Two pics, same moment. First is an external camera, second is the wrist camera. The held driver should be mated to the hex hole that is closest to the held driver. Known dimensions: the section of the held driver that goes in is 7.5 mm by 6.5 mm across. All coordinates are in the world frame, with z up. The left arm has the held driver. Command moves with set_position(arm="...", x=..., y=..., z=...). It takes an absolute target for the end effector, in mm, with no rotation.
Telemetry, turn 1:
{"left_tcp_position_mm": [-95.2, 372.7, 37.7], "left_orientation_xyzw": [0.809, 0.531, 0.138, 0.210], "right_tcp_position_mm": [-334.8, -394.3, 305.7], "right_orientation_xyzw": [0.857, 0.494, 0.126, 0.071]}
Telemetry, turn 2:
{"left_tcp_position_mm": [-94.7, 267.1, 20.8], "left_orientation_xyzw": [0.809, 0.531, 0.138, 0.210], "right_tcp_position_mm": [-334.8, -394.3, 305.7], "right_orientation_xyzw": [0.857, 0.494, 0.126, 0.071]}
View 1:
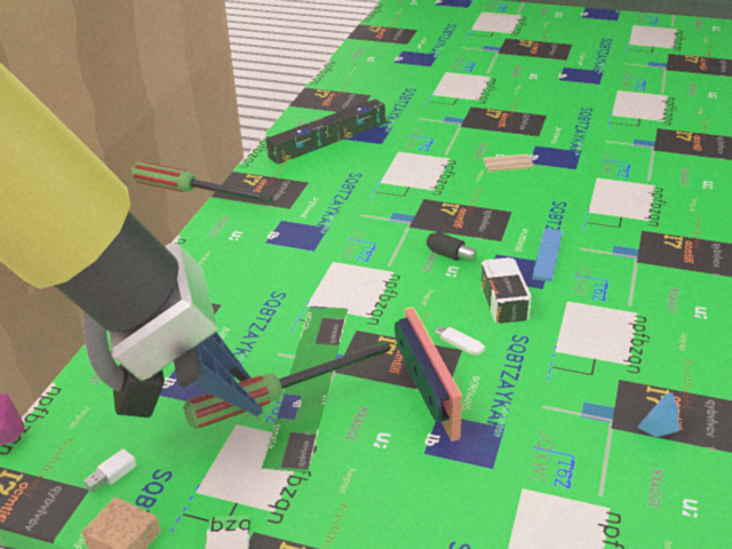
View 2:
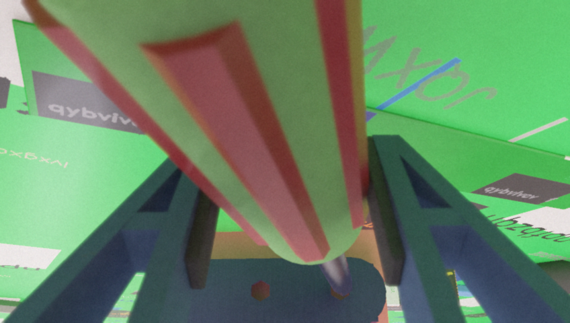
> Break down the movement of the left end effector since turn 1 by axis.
[0.5, -105.6, -16.9]

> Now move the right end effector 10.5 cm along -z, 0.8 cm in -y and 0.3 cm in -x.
set_position(arm="right", x=-337.8, y=-402.3, z=200.7)
